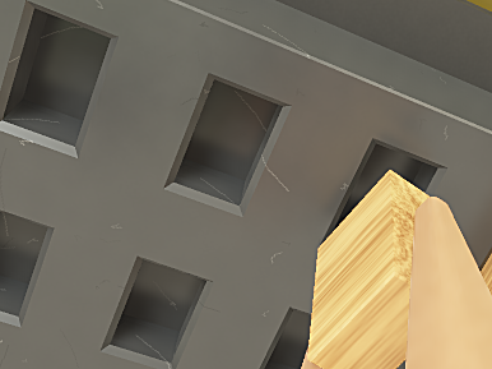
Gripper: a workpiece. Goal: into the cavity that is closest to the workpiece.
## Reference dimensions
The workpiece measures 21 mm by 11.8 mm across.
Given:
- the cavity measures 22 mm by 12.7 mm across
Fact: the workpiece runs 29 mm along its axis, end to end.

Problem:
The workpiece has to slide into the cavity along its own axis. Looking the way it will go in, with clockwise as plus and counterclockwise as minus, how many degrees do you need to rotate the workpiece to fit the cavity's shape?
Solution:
-14°
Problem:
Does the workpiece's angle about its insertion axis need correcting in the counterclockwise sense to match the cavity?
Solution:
Yes.
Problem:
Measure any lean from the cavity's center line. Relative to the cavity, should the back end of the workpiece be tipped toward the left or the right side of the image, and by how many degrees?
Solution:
Toward the right side, 2 degrees
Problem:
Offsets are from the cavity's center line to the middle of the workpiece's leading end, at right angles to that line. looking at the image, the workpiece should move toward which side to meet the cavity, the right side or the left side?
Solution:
the right side
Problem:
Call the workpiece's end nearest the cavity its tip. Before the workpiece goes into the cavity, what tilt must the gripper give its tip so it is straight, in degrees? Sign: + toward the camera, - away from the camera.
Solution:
-3°
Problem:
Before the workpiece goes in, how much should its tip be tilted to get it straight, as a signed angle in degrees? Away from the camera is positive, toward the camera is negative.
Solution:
+3°
